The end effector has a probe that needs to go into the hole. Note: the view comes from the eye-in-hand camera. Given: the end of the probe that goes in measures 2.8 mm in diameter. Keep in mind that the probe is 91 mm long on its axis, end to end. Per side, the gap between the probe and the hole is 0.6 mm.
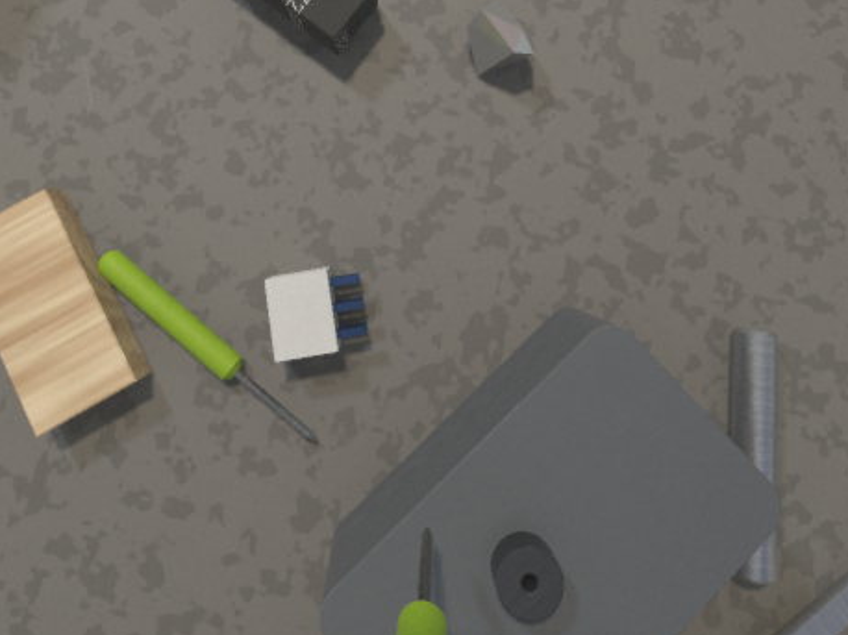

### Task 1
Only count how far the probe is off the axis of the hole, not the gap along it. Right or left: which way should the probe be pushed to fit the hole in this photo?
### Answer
It should be pushed to the right.

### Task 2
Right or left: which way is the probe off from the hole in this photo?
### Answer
It's off to the left.

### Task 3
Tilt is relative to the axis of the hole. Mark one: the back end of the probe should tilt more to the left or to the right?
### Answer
right

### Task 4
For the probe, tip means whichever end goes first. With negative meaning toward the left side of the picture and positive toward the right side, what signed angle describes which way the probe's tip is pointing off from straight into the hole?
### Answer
+7°

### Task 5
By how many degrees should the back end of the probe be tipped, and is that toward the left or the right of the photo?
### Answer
7°, toward the right.

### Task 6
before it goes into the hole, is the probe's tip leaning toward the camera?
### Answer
yes

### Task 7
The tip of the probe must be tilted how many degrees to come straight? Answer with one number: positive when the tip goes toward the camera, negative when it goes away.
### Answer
-5°

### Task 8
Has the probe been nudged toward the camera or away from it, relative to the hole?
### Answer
Toward it

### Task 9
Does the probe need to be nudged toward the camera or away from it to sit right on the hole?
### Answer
Away from it
